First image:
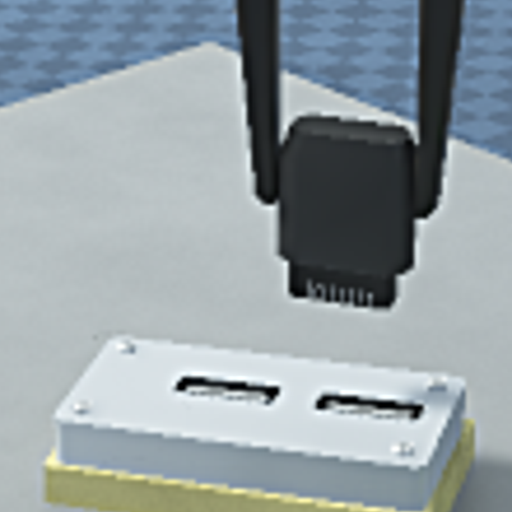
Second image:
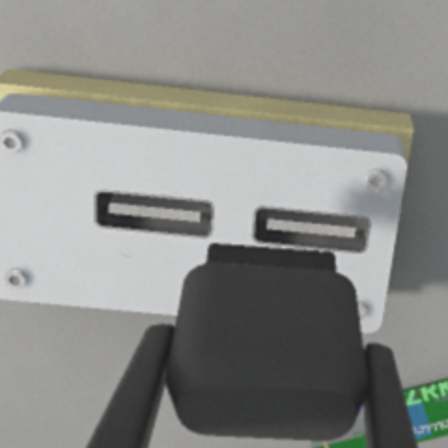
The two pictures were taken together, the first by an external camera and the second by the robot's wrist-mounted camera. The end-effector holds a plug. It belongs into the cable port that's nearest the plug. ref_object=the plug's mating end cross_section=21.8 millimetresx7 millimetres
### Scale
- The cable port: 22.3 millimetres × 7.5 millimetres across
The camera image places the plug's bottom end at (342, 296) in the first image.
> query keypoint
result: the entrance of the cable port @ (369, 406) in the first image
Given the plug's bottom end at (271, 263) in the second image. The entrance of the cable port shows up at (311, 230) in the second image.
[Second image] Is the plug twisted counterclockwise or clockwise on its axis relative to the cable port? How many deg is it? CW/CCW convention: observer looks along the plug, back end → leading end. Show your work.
Across its leading end, its midline runs from (207, 259) to (333, 268)
Matched to the cable port, that would run from (207, 259) to (333, 268)
So it's rolled about 0°
Answer: 0°

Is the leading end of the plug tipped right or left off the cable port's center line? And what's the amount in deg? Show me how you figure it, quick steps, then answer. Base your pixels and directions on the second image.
Leading end at (271, 263)
30 mm back along its center line: (268, 374)
If it were straight, that would be at (258, 365)
The difference has a component of 10.1 px right
At about 7.05 px/mm, that's 10.1 / 7.05 = 1.4 mm
Its back end leans asin(1.4 / 30) = 3° that way, so its leading end points left
Answer: left, 3°

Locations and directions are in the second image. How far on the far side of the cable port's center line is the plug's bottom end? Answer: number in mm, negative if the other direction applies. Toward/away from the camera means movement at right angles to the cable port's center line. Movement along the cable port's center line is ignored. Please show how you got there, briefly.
The second image: leading end at (271, 263), cable port at (311, 230)
The first image: leading end at (342, 296), cable port at (369, 406)
Let g be the gap along the axis, d the offset away from the second image's camera, and s the offset to the right in the second image
s ≈ -6.9 mm
In the second image it looks 6.1 mm out along the axis: 0.45 g + 0.89 d + 0.04 s = 6.1
In the first image it looks 23.0 mm out along the axis: 0.88 g - 0.46 d - 0.1 s = 23.0
Solving: g = 23.0 mm, d = -4.5 mm
Answer: -4.5

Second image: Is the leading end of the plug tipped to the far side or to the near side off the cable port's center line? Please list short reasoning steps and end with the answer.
Leading end at (271, 263)
30 mm back along its center line: (268, 374)
If it were straight, that would be at (258, 365)
The difference has a component of 8.8 px to the far side
At about 5.83 px/mm, that's 8.8 / 5.83 = 1.5 mm
Its back end leans asin(1.5 / 30) = 3° that way, so its leading end points to the near side
Answer: near side
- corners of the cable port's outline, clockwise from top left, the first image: (321, 392), (426, 405), (417, 421), (312, 408)
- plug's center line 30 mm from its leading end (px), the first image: (349, 166)
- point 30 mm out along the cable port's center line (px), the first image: (371, 277)
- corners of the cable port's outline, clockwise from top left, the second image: (256, 207), (369, 218), (364, 252), (253, 241)
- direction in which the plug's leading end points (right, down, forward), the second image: [-0.07, -0.47, 0.88]
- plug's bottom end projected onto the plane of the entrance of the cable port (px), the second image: (277, 207)
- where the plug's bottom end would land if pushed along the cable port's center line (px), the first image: (341, 393)

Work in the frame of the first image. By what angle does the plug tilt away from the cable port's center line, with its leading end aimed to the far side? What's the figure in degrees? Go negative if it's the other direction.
3

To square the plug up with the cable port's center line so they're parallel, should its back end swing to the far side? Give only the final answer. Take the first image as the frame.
yes
